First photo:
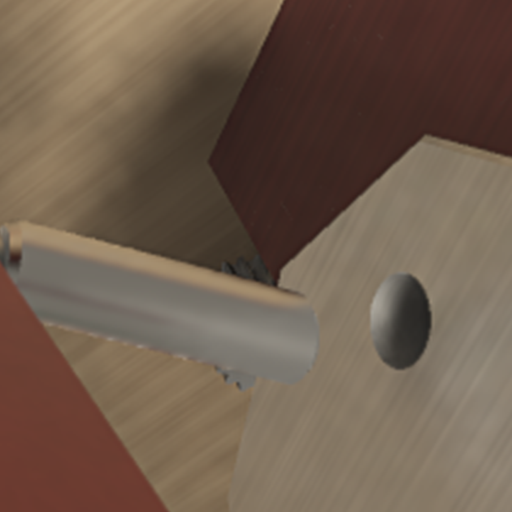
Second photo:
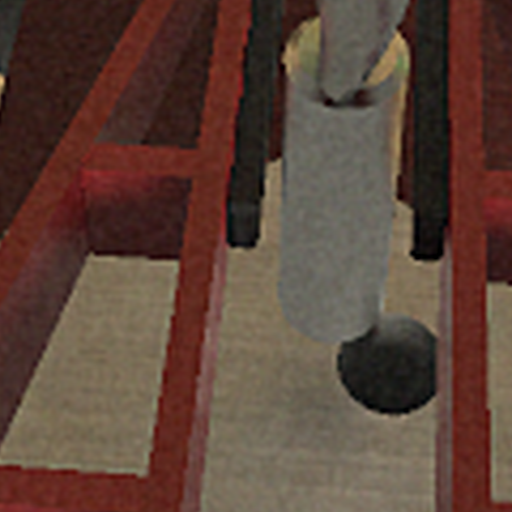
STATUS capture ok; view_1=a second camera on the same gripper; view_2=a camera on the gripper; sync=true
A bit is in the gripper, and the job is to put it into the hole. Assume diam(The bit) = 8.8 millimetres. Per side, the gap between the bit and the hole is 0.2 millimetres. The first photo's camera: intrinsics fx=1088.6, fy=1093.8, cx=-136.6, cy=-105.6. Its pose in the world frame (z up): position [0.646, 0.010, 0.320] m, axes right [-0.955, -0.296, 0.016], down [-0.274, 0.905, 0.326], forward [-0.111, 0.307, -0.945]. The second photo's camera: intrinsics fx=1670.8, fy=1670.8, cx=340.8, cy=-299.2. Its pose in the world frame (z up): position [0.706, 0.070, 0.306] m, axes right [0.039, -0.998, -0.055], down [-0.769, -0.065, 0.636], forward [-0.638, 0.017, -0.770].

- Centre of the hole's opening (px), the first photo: (399, 320)
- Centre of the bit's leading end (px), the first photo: (299, 339)
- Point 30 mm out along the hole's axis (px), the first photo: (117, 247)
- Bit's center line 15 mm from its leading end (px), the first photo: (160, 304)
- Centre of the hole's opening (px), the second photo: (391, 362)
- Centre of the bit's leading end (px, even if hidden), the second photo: (331, 299)
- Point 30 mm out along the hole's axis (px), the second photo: (415, 152)
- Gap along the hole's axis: 8.1 mm
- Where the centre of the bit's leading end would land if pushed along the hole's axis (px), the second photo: (327, 350)
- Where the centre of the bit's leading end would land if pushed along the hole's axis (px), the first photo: (372, 357)
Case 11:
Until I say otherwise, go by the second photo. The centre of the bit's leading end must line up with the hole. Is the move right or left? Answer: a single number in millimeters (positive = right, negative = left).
5.5
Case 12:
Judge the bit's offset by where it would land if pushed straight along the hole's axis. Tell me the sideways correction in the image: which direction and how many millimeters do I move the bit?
Right, 5.5 mm
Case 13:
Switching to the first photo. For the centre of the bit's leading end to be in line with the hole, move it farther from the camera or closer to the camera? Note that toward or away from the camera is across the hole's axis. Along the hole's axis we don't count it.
Closer
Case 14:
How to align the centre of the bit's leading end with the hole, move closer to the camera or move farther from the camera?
Closer
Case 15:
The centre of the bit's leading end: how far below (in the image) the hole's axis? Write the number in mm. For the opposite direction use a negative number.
4.1
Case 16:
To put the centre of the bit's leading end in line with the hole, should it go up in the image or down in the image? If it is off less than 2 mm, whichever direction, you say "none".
Up
